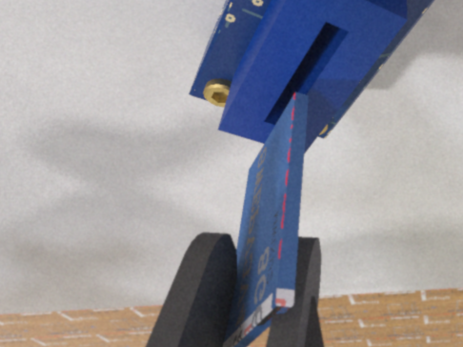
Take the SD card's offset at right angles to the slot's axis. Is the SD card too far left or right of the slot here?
left

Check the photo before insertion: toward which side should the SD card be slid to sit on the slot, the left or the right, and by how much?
The right, 2.6 mm

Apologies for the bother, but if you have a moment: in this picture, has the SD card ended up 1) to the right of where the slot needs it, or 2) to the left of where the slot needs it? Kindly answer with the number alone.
2

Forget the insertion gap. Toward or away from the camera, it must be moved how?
Toward the camera

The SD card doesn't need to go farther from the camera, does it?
No, it doesn't.

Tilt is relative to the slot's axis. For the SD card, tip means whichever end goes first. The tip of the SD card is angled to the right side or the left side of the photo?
It is angled to the left side.

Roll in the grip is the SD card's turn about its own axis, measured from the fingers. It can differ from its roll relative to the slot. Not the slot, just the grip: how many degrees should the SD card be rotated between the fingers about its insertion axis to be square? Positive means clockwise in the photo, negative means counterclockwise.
-26°

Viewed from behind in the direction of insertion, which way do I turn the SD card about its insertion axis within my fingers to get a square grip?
Anticlockwise
